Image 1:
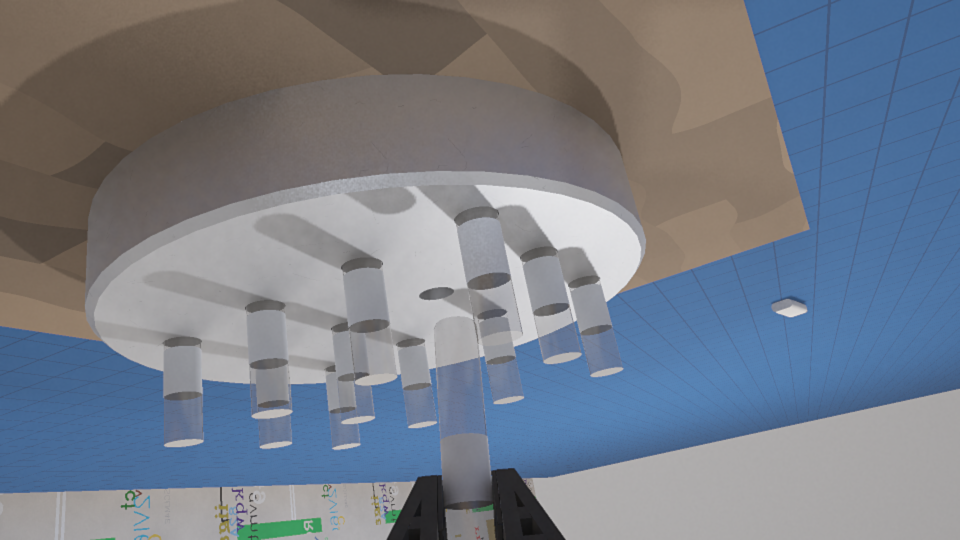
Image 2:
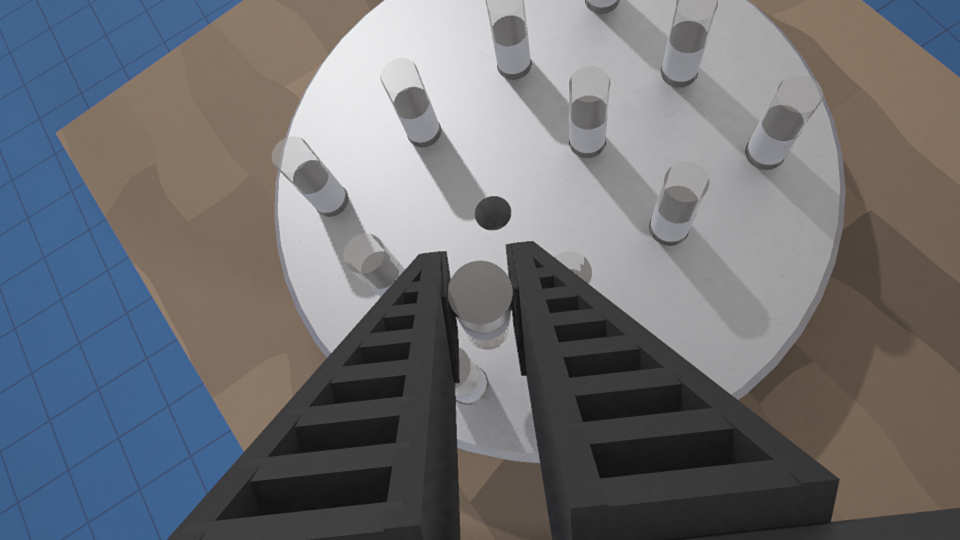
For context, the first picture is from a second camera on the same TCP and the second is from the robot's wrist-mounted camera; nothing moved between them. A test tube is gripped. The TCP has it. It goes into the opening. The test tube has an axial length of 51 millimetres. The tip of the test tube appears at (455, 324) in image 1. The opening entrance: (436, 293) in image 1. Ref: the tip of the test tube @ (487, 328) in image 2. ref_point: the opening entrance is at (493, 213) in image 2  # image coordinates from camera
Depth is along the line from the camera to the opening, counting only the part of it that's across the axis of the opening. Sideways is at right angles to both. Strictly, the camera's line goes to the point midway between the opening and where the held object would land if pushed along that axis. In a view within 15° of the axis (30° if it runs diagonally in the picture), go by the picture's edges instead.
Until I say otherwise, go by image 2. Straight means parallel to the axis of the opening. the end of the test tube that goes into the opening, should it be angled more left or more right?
right
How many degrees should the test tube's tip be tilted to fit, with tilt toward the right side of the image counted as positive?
3°
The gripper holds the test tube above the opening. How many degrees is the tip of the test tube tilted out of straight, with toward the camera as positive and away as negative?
-8°
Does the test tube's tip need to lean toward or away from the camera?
It needs to lean toward the camera.
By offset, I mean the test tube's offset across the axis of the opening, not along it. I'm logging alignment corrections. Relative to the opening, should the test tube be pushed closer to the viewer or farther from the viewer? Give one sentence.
It should be pushed farther from the viewer.
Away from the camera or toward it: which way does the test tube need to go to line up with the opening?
away
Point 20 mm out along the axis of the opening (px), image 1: (447, 361)
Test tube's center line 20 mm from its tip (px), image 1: (461, 412)
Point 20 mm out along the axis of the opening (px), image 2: (483, 182)
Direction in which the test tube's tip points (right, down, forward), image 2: [0.03, 0.19, 0.98]
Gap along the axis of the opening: 20.9 mm
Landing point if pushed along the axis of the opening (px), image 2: (498, 345)
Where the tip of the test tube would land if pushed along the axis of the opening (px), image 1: (440, 239)
